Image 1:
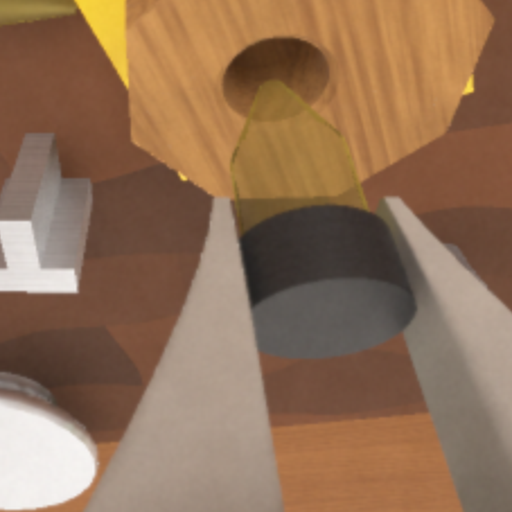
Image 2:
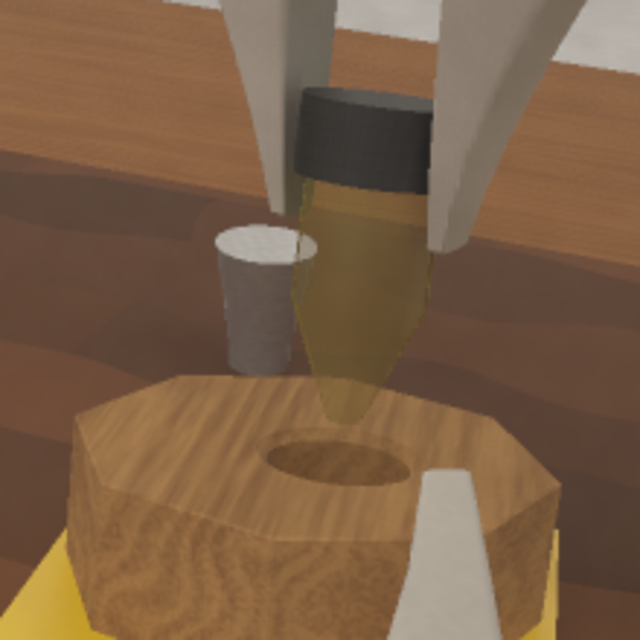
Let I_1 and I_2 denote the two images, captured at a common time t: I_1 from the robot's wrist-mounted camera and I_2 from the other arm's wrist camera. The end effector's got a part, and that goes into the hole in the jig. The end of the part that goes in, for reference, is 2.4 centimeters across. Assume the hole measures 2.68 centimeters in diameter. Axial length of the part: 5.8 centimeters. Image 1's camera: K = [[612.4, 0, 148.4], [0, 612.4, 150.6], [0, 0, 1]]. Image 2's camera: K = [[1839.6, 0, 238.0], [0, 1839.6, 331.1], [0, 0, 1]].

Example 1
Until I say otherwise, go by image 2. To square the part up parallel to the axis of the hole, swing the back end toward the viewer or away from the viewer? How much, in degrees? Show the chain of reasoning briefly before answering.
If it were straight, the part would be seen about 71° from end-on
It's seen about 75° from end-on
Its back end leans 75 - 71 = 4° away from the viewer, so its leading end points toward the viewer
So: Toward, 4°
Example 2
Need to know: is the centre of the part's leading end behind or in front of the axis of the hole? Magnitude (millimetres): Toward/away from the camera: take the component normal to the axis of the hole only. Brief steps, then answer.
Image 2: leading end at (343, 420), hole at (339, 455)
Image 1: leading end at (271, 89), hole at (276, 86)
Let g be the gap along the axis, d the offset away from image 2's camera, and s the offset to the right in image 2
s ≈ 0.0 mm
In image 2 it looks 6.3 mm out along the axis: 0.94 g + 0.34 d = 6.3
In image 1 it looks 0.4 mm out along the axis: 0.65 g + 0.75 d + 0.12 s = 0.4
Solving: g = 9.5 mm, d = -7.7 mm
So: In front, 7.7 mm
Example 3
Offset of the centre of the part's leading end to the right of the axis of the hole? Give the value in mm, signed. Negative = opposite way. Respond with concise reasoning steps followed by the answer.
Leading end at (343, 420), hole at (339, 455)
Gap along the axis ≈ 9.5 mm
Pushed straight in, it lands at (337, 469)
Its miss has a component of 0.0 px to the left
Scale that way ≈ 5.49 px/mm
Offset = 0.0 / 5.49 = 0.0 mm
So: 0.0
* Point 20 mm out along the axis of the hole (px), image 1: (291, 142)
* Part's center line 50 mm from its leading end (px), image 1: (317, 282)
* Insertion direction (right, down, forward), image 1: [-0.02, -0.70, 0.71]
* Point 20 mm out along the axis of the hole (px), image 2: (350, 351)
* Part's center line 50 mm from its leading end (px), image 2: (379, 143)
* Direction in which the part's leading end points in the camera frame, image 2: [-0.11, 0.97, 0.23]
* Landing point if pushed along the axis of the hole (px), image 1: (265, 64)
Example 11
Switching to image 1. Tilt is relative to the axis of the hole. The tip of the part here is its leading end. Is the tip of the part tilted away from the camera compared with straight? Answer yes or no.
no
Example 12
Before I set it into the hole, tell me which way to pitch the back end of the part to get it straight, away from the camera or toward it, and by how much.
Toward the camera by 3°
